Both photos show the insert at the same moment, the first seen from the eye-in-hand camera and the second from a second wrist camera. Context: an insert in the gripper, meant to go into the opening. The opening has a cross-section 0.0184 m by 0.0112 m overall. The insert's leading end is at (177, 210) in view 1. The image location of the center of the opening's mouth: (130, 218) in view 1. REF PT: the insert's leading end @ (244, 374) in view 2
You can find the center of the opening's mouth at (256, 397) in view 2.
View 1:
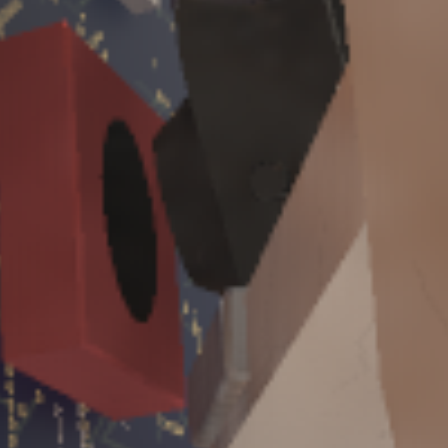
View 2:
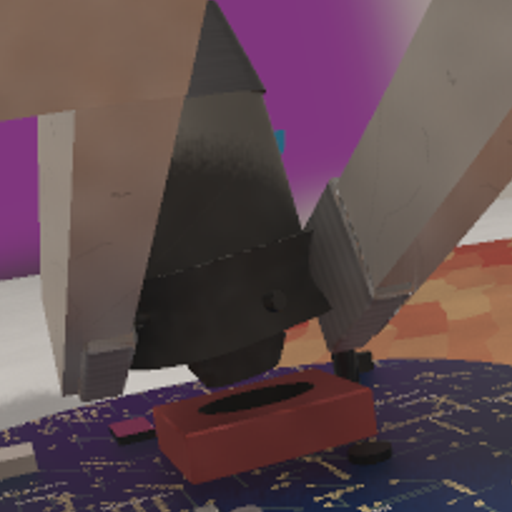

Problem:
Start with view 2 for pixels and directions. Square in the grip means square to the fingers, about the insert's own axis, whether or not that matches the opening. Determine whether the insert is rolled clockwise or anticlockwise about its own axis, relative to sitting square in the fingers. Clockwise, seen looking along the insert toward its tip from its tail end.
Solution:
anticlockwise
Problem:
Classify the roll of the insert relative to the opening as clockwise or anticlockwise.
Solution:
anticlockwise
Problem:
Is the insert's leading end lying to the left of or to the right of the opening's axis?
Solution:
left
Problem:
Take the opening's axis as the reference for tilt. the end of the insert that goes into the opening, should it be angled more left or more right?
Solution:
left
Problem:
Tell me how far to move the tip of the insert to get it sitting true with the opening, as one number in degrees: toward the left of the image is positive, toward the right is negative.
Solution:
5°
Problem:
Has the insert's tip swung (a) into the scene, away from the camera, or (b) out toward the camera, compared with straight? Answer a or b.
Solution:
b
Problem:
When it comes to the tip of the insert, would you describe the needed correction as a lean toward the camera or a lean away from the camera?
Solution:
Away
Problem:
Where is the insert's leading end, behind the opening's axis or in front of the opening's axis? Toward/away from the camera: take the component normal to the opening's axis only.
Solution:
behind
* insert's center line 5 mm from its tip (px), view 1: (233, 194)
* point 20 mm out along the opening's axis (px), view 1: (358, 164)
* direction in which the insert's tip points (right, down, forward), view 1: [-0.90, 0.27, 0.35]
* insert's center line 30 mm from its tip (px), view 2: (190, 180)
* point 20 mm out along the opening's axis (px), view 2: (233, 266)
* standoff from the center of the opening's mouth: 3.5 mm
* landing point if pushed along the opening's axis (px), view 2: (248, 396)
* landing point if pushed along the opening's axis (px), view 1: (139, 219)
